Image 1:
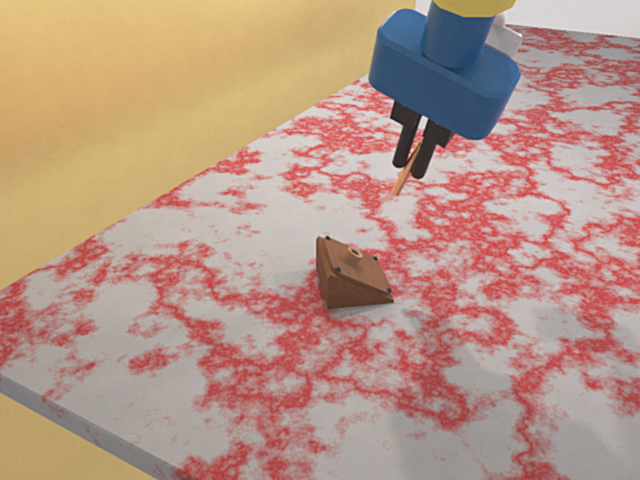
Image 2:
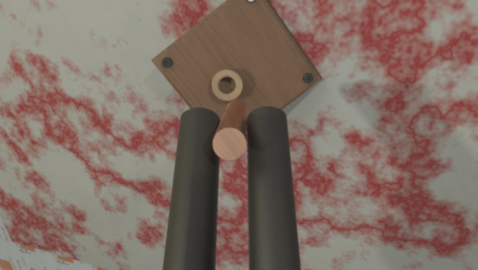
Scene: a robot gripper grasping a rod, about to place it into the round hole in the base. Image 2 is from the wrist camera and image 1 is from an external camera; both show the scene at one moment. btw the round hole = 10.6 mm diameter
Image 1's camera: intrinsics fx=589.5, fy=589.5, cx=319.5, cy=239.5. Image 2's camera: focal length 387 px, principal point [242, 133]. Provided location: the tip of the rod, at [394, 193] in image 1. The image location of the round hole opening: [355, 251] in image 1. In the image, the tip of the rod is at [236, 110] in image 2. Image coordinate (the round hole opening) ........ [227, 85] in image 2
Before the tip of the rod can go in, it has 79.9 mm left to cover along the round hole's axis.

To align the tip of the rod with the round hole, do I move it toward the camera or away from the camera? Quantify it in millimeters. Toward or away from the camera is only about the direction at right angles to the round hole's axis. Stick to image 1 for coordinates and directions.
away, 3.5 mm

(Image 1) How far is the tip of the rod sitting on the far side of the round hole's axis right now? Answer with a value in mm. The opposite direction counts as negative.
-3.5

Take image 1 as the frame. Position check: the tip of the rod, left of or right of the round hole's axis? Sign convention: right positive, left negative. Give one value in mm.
-0.5
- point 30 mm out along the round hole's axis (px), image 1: [370, 230]
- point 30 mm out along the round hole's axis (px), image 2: [230, 90]
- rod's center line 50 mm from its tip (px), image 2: [231, 136]

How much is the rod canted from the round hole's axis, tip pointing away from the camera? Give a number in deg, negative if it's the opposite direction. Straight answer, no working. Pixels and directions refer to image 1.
-1
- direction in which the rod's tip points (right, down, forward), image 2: [0.02, -0.21, 0.98]
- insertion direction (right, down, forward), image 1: [-0.50, 0.78, 0.38]
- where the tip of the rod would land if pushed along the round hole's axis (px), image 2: [227, 91]
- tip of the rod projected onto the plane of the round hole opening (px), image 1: [354, 252]

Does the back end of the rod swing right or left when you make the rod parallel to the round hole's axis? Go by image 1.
right

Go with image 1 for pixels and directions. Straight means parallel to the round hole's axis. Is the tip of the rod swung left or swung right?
It's swung right.
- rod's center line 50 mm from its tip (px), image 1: [417, 151]

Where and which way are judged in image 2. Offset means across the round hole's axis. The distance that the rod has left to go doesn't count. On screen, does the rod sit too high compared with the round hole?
No
